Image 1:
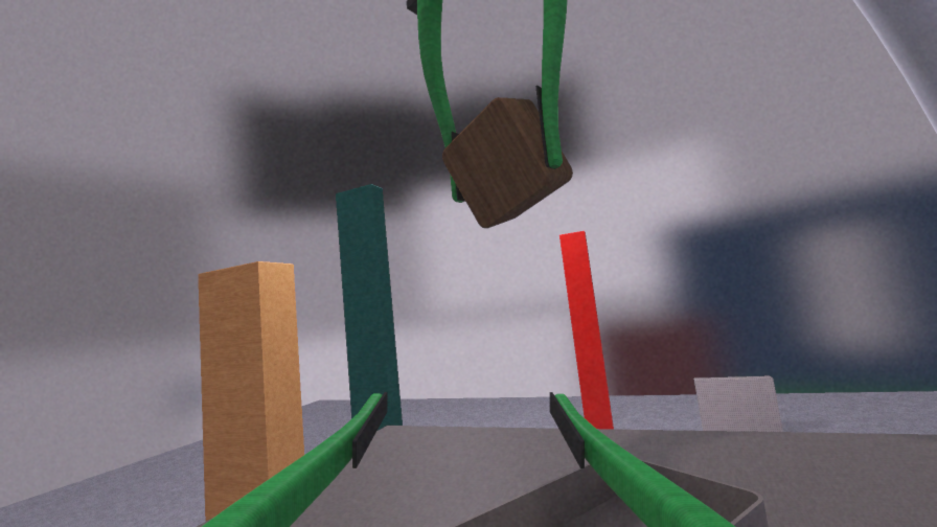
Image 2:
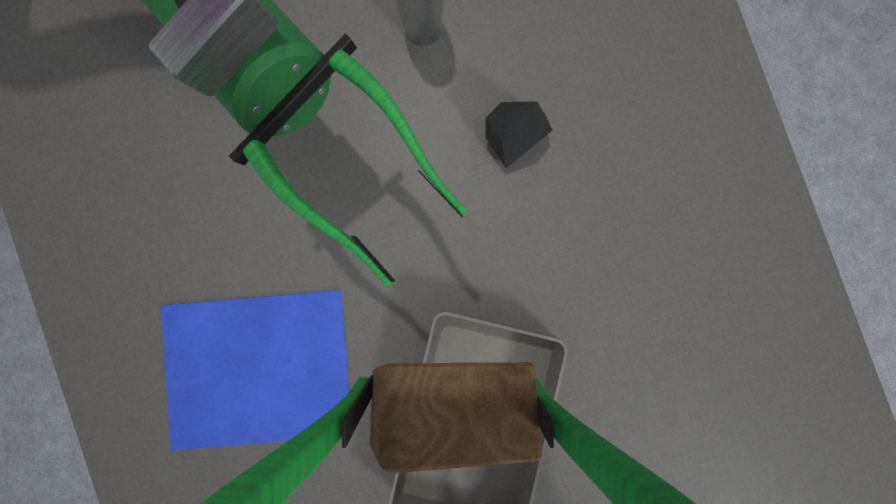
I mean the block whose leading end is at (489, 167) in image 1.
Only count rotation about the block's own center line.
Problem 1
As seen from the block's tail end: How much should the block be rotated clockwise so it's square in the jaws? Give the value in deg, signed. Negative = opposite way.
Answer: -15

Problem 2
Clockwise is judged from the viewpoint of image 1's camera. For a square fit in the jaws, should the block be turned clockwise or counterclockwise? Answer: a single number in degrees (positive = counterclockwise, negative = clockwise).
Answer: -15

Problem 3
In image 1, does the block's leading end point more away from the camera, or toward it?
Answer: Toward

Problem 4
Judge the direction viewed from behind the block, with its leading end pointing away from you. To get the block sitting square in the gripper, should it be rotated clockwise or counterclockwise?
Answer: Counterclockwise
